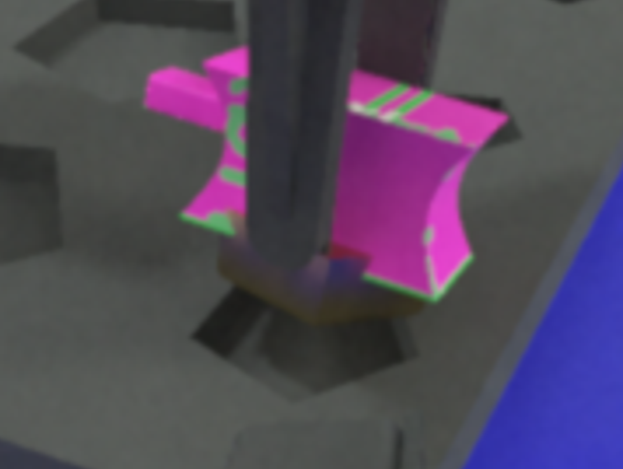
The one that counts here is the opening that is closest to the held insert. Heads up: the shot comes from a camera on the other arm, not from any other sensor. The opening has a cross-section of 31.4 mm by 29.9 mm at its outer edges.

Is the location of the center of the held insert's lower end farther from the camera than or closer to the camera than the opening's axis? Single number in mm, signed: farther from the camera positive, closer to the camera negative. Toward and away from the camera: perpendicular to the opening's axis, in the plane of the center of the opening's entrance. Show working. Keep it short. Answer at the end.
Lower end at x=321, y=283, opening at x=309, y=323
Gap along the axis ≈ 4.5 mm
Pushed straight in, it lands at x=321, y=308
Its miss has a component of 14.5 px farther from the camera
Scale that way ≈ 4.54 px/mm
Offset = 14.5 / 4.54 = 3.2 mm
Answer: 3.2
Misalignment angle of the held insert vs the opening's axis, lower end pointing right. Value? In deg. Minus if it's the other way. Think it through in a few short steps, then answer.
Lower end at x=321, y=283
20 mm back along its center line: x=349, y=147
If it were straight, that would be at x=321, y=160
The difference has a component of 28.8 px right
At about 7.71 px/mm, that's 28.8 / 7.71 = 3.7 mm
Its upper end leans asin(3.7 / 20) = 11° that way, so its lower end points left
Answer: -11
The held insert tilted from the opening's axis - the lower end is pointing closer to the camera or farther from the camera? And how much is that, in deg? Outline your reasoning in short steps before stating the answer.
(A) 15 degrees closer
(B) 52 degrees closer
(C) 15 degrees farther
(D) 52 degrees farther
If it were straight, the held insert would be seen about 52° from end-on
It's seen about 67° from end-on
Its upper end leans 67 - 52 = 15° farther from the camera, so its lower end points closer to the camera
Answer: A
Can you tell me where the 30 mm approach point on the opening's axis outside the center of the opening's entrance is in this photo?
x=308, y=136
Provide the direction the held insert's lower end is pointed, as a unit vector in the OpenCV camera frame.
[-0.23, 0.87, 0.42]
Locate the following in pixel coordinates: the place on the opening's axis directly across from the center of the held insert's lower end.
x=309, y=297
